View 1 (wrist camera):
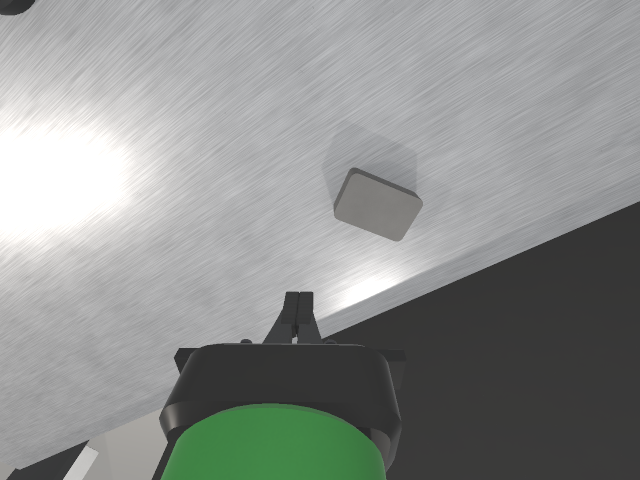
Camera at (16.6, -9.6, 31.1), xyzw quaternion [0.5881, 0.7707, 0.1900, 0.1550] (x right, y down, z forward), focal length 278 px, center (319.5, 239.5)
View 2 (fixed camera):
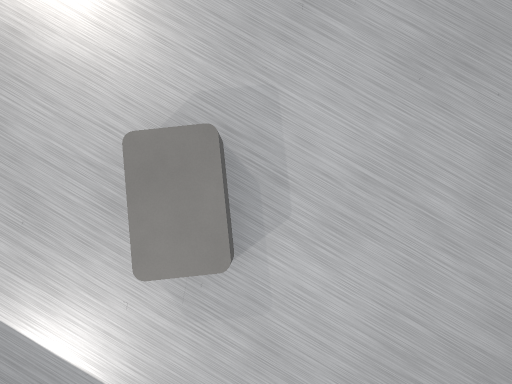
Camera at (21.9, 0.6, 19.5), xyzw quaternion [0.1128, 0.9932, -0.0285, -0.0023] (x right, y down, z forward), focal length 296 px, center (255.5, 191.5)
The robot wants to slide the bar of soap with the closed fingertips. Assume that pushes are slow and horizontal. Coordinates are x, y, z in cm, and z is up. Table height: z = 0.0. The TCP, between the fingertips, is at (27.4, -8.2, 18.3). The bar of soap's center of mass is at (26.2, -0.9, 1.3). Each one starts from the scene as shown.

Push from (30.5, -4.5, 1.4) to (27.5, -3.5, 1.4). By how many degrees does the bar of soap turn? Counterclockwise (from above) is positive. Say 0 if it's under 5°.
-14

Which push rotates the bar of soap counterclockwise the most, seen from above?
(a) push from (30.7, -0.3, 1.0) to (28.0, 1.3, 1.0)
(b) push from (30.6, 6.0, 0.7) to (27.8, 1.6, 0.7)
(a)

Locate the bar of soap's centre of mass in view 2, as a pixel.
(181, 201)
